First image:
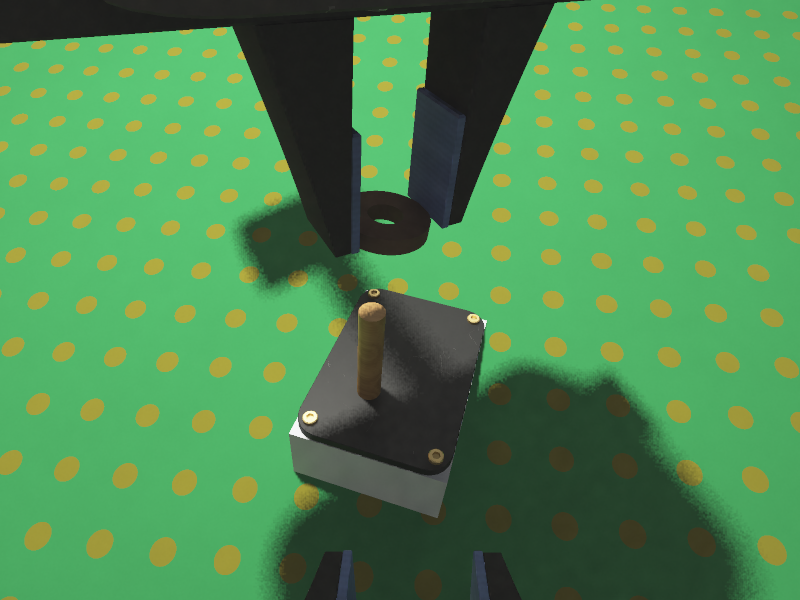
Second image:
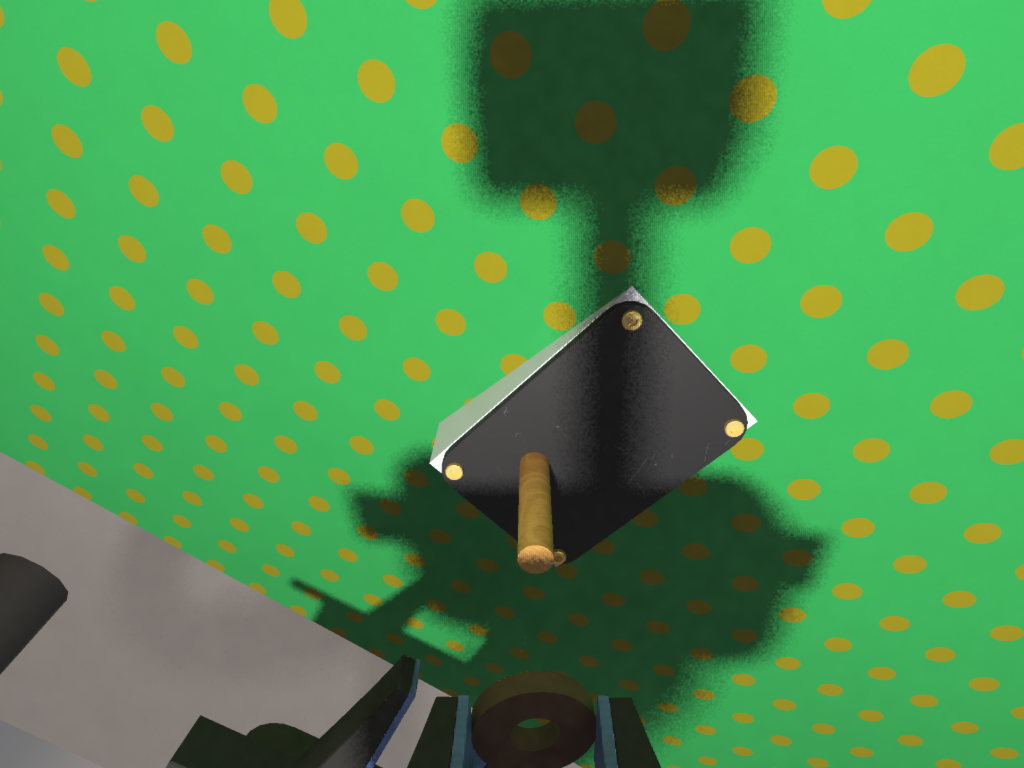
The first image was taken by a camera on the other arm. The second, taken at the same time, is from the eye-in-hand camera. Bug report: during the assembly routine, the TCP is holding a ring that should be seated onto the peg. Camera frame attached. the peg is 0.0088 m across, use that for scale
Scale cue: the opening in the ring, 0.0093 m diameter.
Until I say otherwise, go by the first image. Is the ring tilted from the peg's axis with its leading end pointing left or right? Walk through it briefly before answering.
Leading end at (383, 229)
10 mm back along its center line: (388, 195)
If it were straight, that would be at (385, 195)
The difference has a component of 3.3 px right
At about 4.06 px/mm, that's 3.3 / 4.06 = 0.8 mm
Its back end leans asin(0.8 / 10) = 5° that way, so its leading end points left
Answer: Left
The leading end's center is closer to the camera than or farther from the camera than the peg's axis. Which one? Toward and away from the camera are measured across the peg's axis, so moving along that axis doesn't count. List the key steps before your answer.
The first image: leading end at (383, 229), peg at (372, 311)
The second image: leading end at (532, 712), peg at (535, 559)
Let g be the gap along the axis, d the offset away from the first image's camera, and s the offset to the right in the first image
s ≈ 2.0 mm
In the first image it looks 21.5 mm out along the axis: 0.71 g + 0.7 d - 0.01 s = 21.5
In the second image it looks 28.0 mm out along the axis: 0.67 g - 0.65 d + 0.37 s = 28.0
Solving: g = 35.5 mm, d = -5.3 mm
Answer: Closer
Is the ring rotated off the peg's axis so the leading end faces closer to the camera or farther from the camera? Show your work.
If it were straight, the ring would be seen about 55° from end-on
It's seen about 57° from end-on
Its back end leans 57 - 55 = 2° farther from the camera, so its leading end points closer to the camera
Answer: Closer
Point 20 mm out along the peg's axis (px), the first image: (374, 262)
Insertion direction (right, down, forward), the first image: [-0.07, 0.73, 0.68]
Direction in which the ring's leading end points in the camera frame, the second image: [-0.07, -0.44, 0.89]
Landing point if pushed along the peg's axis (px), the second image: (531, 578)
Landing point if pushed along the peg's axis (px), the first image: (378, 324)
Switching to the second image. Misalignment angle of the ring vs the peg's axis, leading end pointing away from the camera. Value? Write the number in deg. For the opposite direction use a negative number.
0
